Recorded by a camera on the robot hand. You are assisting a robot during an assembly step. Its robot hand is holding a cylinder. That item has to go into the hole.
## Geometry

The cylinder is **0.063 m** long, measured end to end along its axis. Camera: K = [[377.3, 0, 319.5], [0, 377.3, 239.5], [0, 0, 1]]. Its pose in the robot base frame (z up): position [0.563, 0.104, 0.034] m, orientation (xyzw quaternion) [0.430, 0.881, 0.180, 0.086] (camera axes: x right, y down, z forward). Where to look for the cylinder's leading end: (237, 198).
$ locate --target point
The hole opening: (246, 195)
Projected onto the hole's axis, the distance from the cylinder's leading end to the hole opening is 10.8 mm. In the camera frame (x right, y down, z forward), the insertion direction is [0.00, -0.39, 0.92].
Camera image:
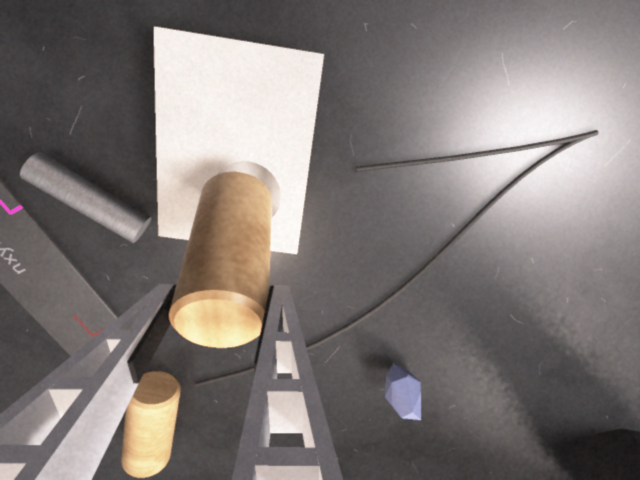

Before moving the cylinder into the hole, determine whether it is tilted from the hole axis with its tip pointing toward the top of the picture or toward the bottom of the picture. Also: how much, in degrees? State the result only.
up, 21 degrees
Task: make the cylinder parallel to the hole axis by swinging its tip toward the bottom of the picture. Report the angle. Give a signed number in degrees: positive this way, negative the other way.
21
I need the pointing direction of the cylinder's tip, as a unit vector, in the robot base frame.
[-0.24, -0.27, -0.93]
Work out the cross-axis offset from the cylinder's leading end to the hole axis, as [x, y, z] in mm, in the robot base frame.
[0.1, 2.6, 0.0]
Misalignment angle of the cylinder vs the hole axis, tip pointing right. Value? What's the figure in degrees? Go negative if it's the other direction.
-4
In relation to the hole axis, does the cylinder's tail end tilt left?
no
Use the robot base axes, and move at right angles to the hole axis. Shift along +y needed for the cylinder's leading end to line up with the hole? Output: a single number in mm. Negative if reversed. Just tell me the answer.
3
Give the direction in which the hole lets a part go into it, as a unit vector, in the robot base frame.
[0.00, 0.00, -1.00]
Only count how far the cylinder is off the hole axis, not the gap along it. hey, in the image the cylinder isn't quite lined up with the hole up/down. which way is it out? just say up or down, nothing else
up
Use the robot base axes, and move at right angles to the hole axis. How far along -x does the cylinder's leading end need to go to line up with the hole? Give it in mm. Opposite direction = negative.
0
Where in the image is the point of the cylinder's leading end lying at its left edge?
(206, 199)
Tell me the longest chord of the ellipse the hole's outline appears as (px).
70 px
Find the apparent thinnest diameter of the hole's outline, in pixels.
64 px
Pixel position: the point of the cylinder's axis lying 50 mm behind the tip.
(223, 292)
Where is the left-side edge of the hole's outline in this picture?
(212, 195)
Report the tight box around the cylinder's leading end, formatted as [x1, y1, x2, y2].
[206, 172, 267, 221]
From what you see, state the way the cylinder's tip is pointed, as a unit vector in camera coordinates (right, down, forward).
[-0.07, -0.69, 0.72]
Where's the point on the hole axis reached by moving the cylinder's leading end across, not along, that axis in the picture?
(242, 202)
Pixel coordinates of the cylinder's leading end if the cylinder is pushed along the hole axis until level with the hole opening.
(242, 191)
